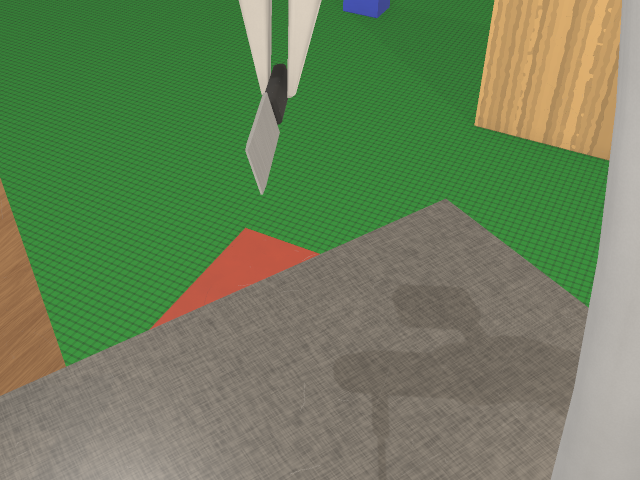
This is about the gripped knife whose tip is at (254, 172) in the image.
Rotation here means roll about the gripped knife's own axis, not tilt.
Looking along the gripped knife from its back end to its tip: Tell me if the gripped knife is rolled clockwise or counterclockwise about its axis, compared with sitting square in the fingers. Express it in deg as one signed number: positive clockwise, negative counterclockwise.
15
